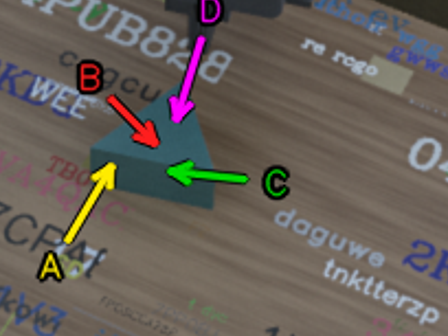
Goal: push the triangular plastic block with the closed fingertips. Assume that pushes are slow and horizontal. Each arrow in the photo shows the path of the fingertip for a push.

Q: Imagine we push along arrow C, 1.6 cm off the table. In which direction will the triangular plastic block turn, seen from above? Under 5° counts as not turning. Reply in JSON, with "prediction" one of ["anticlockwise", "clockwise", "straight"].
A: {"prediction": "clockwise"}
